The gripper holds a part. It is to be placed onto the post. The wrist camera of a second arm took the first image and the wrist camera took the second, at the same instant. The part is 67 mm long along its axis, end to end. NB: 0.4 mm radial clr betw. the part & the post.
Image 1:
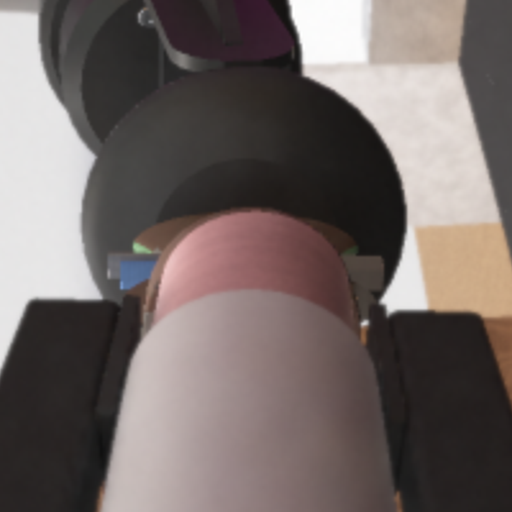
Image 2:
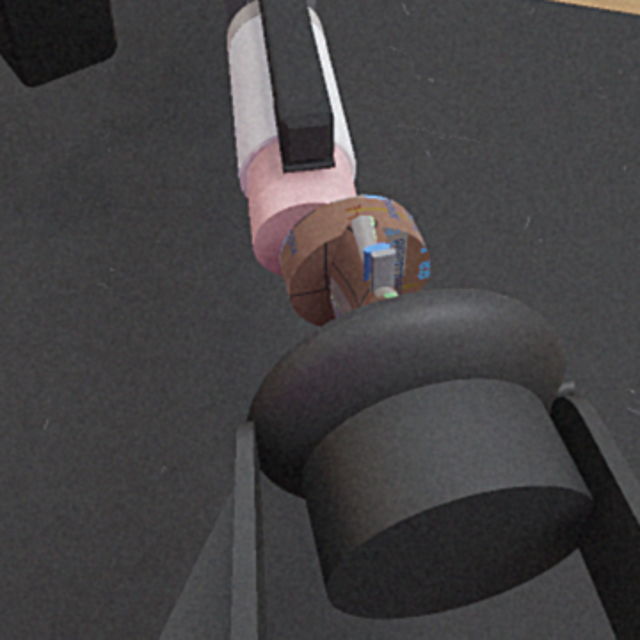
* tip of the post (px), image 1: [255, 297]
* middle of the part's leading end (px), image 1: [252, 336]
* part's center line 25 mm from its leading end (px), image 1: [246, 263]
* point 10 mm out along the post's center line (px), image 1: [256, 260]
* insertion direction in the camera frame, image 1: [0.08, 0.51, -0.85]
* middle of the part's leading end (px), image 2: [348, 248]
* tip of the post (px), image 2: [309, 242]
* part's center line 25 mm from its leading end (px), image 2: [381, 338]
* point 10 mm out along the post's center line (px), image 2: [315, 277]
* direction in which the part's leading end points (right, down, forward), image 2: [-0.20, -0.66, 0.73]
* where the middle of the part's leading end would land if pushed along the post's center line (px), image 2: [346, 237]
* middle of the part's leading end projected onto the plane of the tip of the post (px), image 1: [252, 348]

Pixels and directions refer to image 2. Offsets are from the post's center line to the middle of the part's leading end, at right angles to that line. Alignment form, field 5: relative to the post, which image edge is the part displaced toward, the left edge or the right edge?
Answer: Right edge

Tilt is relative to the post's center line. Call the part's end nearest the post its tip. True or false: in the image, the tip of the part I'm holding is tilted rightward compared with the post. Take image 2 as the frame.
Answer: False

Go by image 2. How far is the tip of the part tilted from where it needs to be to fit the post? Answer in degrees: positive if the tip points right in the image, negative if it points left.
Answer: -6°

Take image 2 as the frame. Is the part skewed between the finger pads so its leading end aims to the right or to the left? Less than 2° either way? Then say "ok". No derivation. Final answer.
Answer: left

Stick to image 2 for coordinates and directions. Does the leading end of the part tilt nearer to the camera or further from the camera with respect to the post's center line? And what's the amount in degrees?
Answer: further, 2°

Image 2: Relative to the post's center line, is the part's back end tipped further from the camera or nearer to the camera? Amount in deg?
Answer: nearer, 2°

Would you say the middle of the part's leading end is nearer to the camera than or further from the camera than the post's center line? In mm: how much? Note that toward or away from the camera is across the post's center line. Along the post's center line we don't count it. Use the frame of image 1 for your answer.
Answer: further, 8.2 mm

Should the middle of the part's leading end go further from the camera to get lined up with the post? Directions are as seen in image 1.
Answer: no
